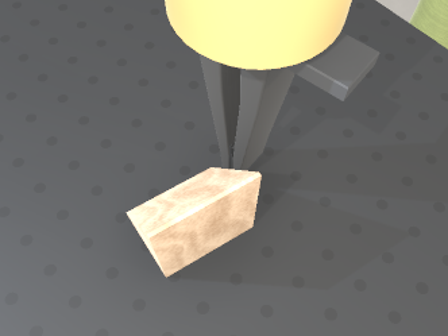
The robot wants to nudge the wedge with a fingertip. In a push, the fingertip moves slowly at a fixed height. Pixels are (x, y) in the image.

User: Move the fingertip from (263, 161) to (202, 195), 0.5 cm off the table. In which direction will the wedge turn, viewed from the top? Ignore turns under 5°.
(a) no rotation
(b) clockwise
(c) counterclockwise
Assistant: c
